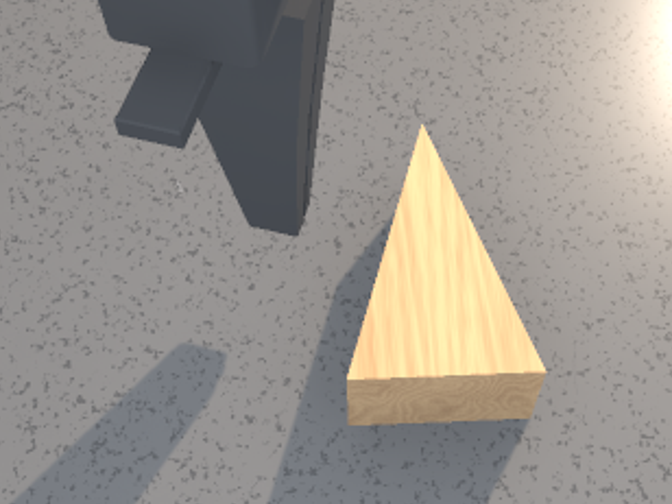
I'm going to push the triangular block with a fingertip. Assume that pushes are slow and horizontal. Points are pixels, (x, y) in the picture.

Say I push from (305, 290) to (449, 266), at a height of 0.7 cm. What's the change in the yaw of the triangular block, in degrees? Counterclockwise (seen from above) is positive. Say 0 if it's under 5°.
-34
